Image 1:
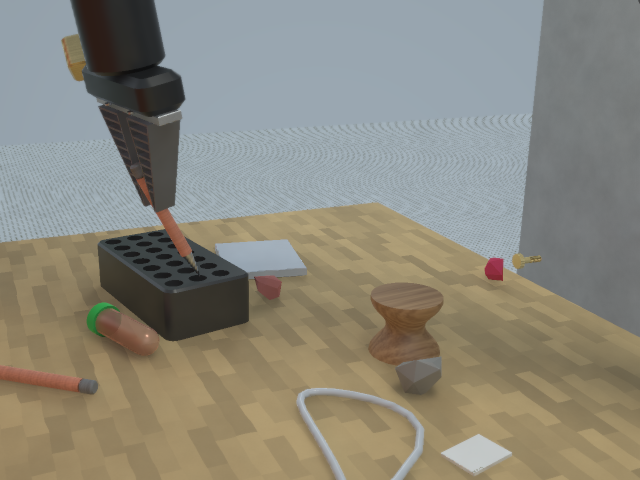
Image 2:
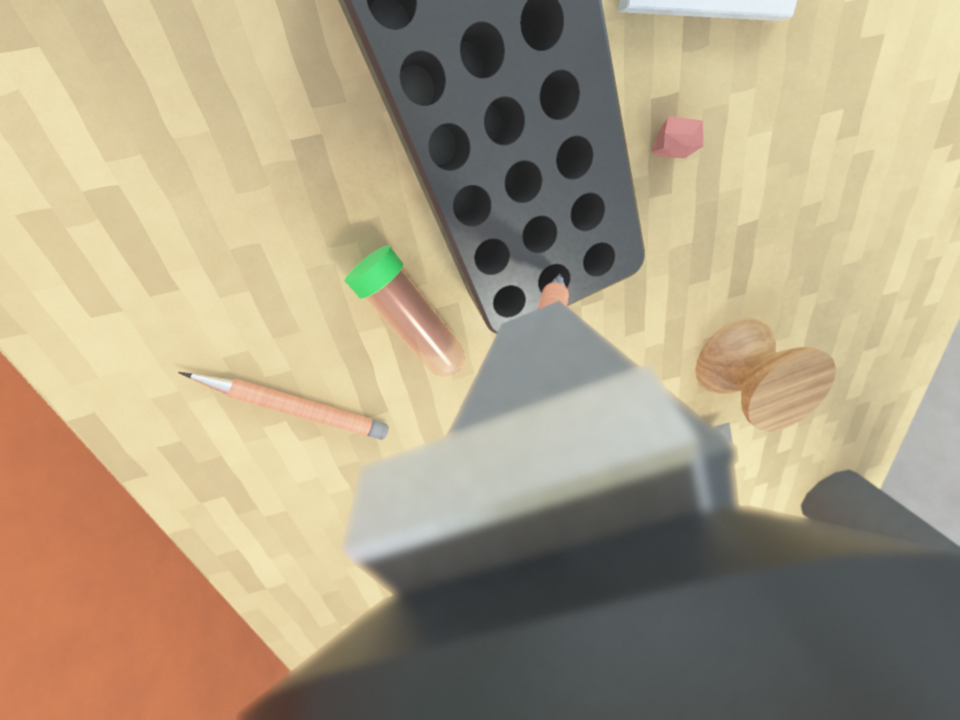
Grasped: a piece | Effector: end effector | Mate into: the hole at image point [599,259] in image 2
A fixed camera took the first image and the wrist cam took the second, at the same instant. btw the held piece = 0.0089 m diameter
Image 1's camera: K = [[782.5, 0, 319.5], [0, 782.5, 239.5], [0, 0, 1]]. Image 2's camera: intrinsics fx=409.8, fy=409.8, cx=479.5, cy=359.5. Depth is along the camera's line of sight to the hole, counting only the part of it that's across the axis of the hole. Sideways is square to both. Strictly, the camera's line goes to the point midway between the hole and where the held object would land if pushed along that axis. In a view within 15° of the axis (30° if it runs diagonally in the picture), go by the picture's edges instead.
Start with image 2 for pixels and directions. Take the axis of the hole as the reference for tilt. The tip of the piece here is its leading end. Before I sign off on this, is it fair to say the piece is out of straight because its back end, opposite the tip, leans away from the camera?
No

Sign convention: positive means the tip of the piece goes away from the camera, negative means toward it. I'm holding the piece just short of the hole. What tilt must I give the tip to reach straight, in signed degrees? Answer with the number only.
-21

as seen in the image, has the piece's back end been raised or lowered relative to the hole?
it's been lowered.

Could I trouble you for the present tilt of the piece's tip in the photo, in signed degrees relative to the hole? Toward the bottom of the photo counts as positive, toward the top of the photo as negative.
-15°

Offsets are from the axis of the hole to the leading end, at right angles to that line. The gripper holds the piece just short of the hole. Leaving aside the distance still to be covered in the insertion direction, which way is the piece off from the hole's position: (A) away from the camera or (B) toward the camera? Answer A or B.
B

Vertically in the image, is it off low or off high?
Low
